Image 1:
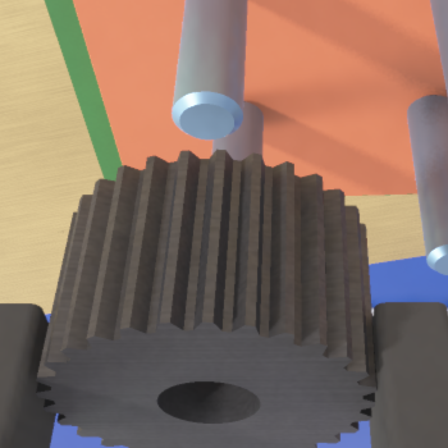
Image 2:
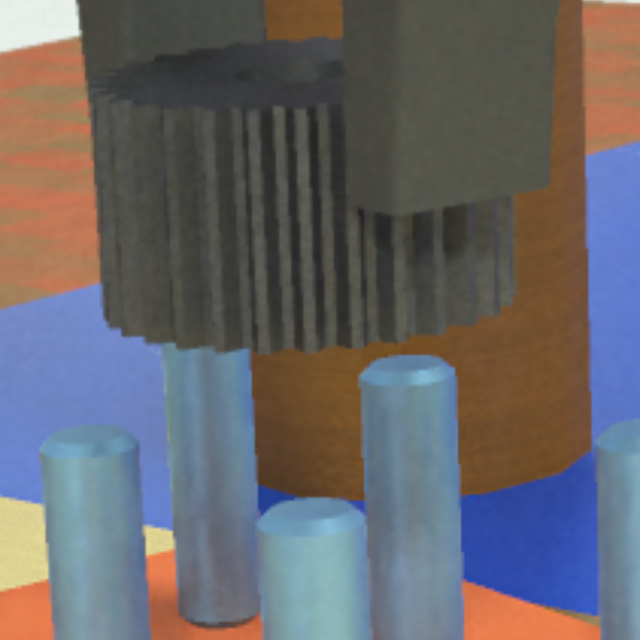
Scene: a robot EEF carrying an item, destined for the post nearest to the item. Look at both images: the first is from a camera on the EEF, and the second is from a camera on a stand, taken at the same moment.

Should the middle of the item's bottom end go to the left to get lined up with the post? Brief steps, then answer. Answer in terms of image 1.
Leading end at [220, 242], post at [207, 122]
Gap along the axis ≈ 20.9 mm
Pushed straight on, it lands at [226, 133]
Its miss has a component of 20.7 px to the right
Scale that way ≈ 6.24 px/mm
Offset = 20.7 / 6.24 = 3.3 mm
Answer: Yes
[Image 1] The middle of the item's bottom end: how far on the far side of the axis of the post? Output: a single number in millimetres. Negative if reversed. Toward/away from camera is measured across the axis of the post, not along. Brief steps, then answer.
Image 1: leading end at [220, 242], post at [207, 122]
Image 2: leading end at [308, 303], post at [310, 509]
Let g be the gap along the axis, d the offset away from image 1's camera, and s the offset to the right in image 1
s ≈ 3.3 mm
In image 1 it looks 17.3 mm out along the axis: 0.75 g + 0.66 d - 0.01 s = 17.3
In image 2 it looks 0.8 mm across the axis (right is positive): 0.9 d - 0.43 s = 0.8
Solving: g = 20.9 mm, d = 2.5 mm
Answer: 2.5
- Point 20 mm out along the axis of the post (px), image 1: [198, 226]
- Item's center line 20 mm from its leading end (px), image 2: [300, 109]
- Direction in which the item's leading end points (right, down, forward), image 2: [0.08, 0.93, 0.35]
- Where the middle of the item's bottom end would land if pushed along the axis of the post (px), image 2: [317, 498]
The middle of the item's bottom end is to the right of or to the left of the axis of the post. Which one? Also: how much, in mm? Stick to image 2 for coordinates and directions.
Right, 0.8 mm
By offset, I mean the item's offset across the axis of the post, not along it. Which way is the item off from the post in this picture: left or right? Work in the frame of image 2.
right
